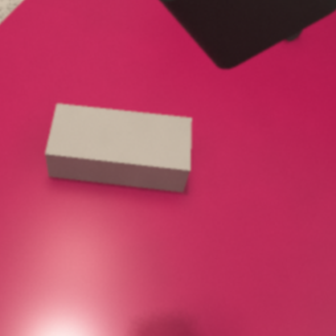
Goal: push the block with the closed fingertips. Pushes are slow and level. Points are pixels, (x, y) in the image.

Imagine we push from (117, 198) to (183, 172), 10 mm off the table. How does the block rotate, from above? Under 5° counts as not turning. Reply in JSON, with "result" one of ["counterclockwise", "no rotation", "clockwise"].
{"result": "counterclockwise"}
